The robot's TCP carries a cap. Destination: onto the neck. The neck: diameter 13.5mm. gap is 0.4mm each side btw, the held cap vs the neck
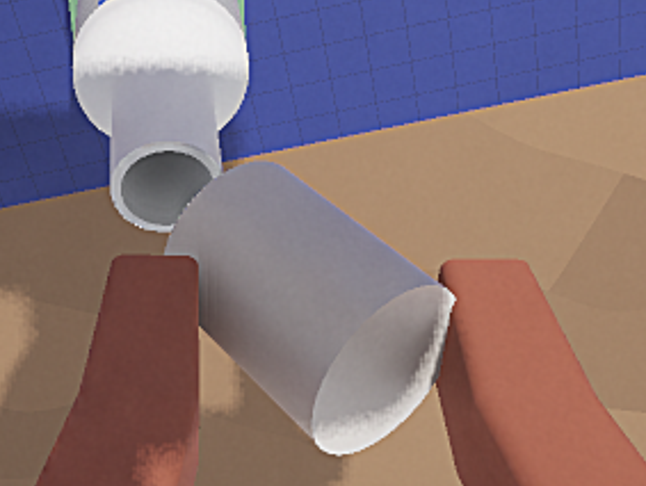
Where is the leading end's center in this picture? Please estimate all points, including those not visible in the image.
(231, 235)

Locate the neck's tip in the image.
(167, 189)

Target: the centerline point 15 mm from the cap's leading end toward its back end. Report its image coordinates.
(326, 317)

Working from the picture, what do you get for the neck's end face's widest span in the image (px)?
114

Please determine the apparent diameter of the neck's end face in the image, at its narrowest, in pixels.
90

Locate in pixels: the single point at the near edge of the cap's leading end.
(228, 168)

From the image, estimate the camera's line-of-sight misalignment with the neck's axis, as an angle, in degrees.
38.0

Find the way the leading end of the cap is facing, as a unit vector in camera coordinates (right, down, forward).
[-0.56, -0.40, 0.72]

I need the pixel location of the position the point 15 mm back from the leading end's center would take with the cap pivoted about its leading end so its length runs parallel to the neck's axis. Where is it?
(245, 338)

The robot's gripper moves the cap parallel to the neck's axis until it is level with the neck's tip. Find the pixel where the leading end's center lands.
(222, 172)

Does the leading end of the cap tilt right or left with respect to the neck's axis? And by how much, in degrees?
32.8° left

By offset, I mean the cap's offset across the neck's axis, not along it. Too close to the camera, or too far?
Too close.

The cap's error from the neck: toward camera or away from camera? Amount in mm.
Toward camera, 1.6 mm.

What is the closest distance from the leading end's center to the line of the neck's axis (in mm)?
6.9
